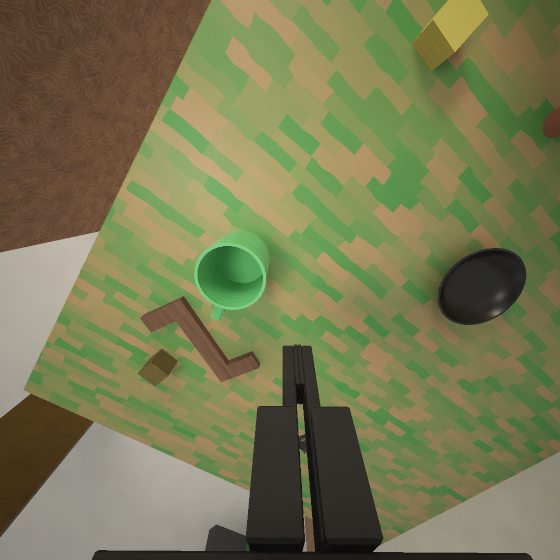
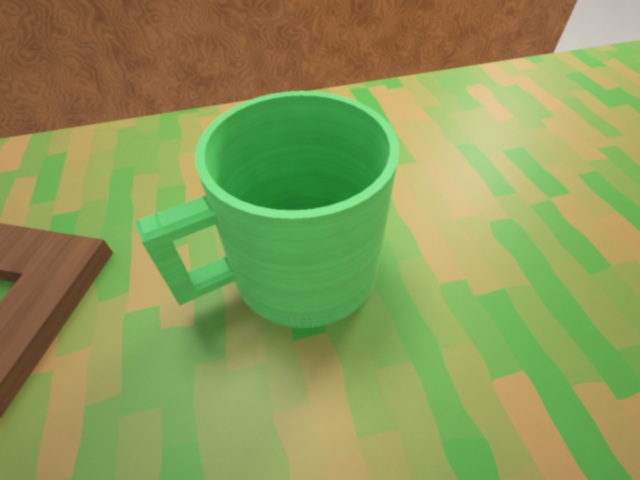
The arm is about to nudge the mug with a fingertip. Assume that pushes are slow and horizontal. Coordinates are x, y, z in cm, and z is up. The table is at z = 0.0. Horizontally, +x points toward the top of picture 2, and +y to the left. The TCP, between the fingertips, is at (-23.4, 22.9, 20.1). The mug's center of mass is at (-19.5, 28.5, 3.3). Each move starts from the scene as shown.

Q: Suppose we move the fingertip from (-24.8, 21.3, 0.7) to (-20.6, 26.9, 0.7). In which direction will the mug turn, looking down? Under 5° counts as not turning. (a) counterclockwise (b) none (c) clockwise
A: b

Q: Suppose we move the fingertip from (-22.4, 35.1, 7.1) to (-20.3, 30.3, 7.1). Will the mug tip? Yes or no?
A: No

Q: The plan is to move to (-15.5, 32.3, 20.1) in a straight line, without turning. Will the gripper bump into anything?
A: No.

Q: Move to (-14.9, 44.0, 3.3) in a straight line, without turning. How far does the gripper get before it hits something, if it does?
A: All the way

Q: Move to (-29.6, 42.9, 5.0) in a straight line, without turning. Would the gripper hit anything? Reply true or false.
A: false
